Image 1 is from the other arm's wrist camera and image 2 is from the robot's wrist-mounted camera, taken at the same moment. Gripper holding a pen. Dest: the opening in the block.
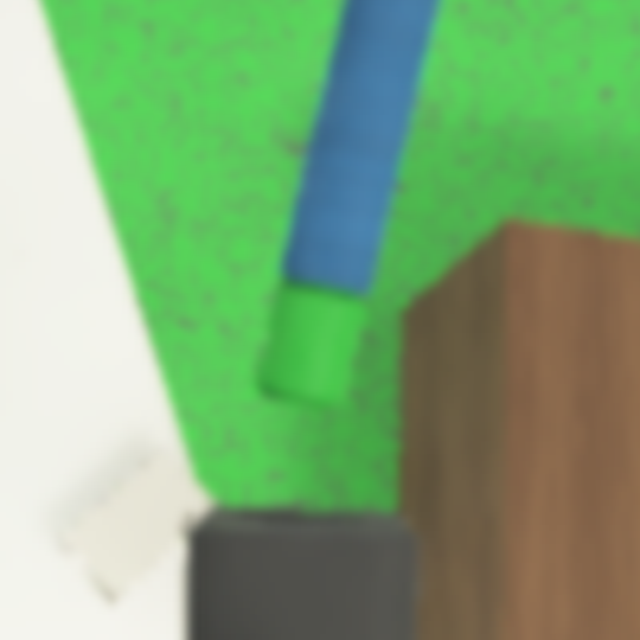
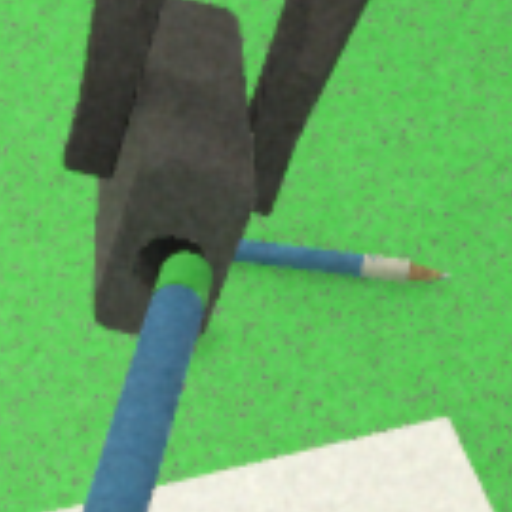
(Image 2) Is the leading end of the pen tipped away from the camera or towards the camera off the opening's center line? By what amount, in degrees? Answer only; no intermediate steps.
4.7° away
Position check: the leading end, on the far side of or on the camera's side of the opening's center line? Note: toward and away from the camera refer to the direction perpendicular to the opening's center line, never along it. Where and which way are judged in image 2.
Camera's side
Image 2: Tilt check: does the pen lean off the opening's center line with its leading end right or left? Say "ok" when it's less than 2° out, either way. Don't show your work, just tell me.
Right
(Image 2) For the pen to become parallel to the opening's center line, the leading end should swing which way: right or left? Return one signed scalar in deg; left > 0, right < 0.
9.7
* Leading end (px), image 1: (295, 403)
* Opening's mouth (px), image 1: (299, 516)
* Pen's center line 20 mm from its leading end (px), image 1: (346, 186)
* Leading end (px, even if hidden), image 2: (187, 272)
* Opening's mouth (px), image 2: (170, 267)
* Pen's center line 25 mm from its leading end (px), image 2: (161, 357)
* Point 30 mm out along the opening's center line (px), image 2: (173, 378)
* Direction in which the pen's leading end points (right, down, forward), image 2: [0.25, -0.63, 0.73]
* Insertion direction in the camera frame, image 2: [0.08, -0.70, 0.71]
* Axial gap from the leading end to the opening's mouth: 11 mm
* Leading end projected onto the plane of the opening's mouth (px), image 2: (186, 235)
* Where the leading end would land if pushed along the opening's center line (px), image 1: (292, 521)
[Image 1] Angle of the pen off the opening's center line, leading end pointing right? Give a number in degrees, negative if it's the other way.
-10.7
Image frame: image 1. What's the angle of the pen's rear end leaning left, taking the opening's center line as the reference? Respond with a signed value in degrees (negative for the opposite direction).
-10.7
